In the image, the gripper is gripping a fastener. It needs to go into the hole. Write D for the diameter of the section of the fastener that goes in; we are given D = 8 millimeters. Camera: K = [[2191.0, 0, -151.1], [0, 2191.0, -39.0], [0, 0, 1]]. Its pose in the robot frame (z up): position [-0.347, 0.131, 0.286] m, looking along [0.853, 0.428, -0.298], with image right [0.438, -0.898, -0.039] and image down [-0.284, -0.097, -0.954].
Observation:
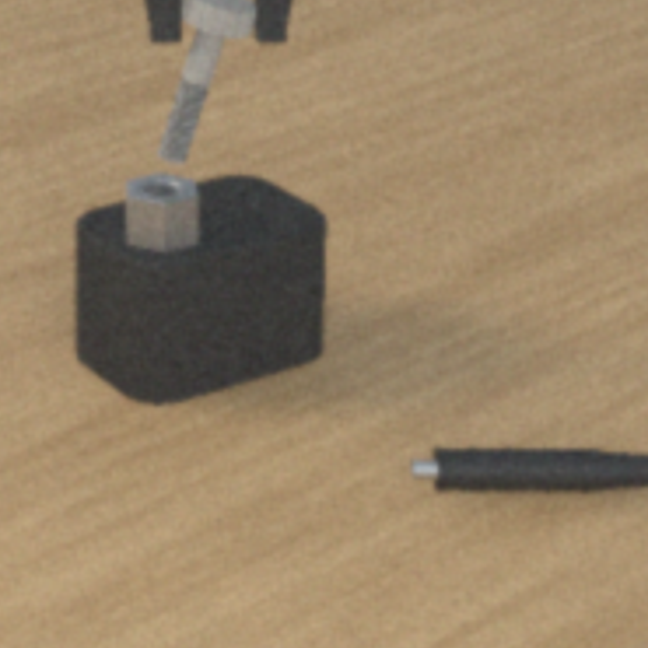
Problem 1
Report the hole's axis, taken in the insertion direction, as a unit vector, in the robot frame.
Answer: [0.00, 0.00, -1.00]
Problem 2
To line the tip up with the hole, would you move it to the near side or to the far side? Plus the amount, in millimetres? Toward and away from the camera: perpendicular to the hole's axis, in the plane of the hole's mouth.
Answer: Hard to tell from this view: probably between 15.0 mm to the near side and 4.0 mm to the near side. A closer look or another angle would help.
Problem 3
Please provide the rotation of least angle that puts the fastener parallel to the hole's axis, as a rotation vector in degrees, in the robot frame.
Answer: [-15, -5, 0]
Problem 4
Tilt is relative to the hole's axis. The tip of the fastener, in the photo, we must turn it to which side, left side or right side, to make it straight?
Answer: right
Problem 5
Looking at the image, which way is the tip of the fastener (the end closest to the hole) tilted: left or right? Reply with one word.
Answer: left
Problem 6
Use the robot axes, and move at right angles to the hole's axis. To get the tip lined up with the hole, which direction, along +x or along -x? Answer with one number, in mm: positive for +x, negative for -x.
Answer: -6.9
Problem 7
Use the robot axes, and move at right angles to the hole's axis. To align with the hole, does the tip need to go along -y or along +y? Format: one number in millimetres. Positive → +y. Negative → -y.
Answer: 0.3
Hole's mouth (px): [161, 187]
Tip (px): [171, 157]
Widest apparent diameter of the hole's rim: 35 px
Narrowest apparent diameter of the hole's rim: 14 px
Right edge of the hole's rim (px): [179, 187]
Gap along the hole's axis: 5.7 mm
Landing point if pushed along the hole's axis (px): [171, 177]
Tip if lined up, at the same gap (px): [161, 167]
